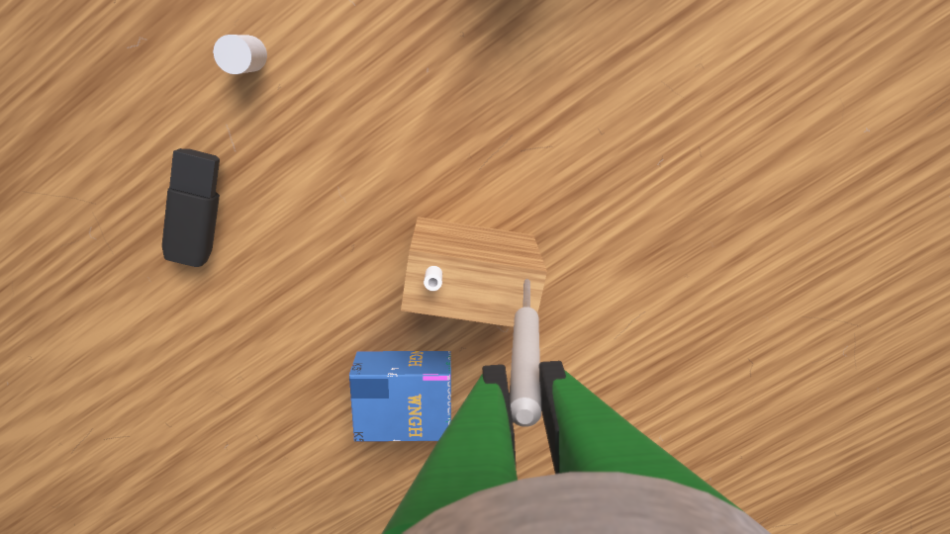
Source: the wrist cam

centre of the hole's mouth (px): (432, 282)
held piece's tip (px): (527, 278)
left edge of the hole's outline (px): (427, 282)
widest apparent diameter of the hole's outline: 10 px
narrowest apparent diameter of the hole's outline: 9 px
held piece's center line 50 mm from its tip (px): (526, 329)
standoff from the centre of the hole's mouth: 1.6 mm
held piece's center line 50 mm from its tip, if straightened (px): (542, 335)
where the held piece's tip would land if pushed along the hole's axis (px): (526, 277)
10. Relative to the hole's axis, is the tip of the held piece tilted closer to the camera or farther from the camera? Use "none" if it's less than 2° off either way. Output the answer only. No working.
farther
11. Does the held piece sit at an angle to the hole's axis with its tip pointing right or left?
right
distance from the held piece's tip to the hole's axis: 37.9 mm
